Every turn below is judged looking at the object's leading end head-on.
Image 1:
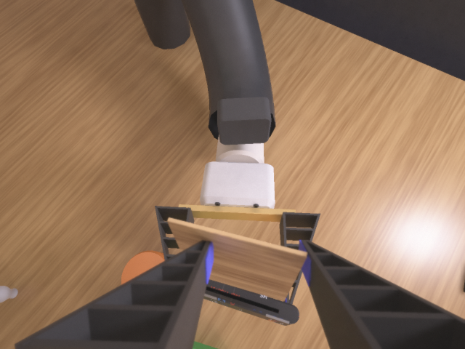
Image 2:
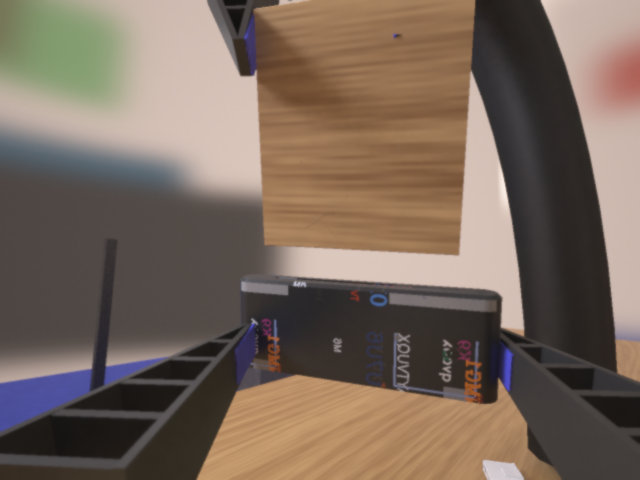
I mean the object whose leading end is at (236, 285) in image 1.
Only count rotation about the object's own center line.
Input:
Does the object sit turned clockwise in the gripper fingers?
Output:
No
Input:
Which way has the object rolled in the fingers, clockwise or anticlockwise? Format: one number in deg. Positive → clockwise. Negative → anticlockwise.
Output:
-14
